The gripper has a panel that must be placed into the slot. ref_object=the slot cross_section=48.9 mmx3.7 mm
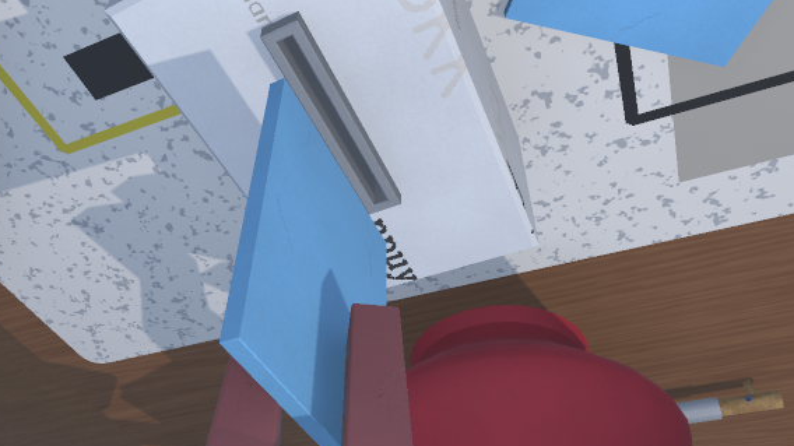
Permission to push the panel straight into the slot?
Yes. It's lined up and straight, so push it straight in.
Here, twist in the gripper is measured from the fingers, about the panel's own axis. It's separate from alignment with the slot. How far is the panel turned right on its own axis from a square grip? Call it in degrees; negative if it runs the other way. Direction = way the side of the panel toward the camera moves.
-30
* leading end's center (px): [333, 170]
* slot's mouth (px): [337, 129]
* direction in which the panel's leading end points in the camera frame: [0.09, -0.75, 0.66]
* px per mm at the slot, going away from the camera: 3.7
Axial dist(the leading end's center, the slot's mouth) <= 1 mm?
no
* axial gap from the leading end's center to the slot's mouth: 14.2 mm
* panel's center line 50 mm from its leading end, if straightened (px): [318, 364]
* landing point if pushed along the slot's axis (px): [337, 129]
